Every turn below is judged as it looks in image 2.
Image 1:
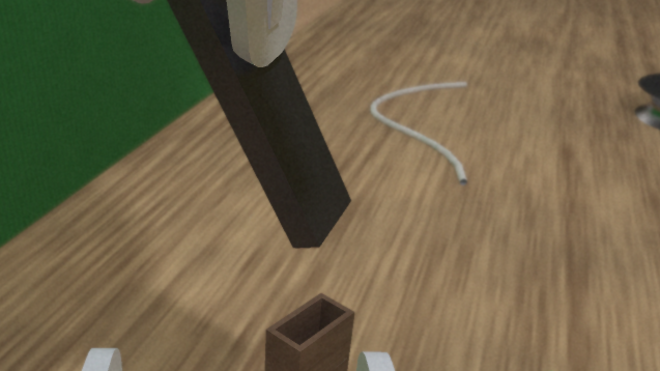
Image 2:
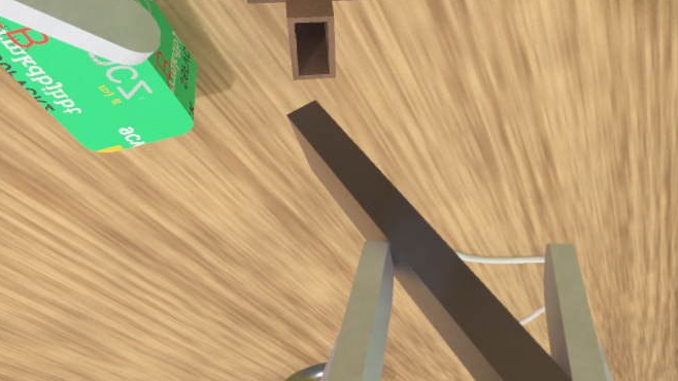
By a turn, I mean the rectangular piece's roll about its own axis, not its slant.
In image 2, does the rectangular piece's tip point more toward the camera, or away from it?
Away

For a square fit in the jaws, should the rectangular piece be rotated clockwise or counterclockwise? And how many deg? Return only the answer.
Clockwise, 12 deg

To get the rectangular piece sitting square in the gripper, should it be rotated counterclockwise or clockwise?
Clockwise
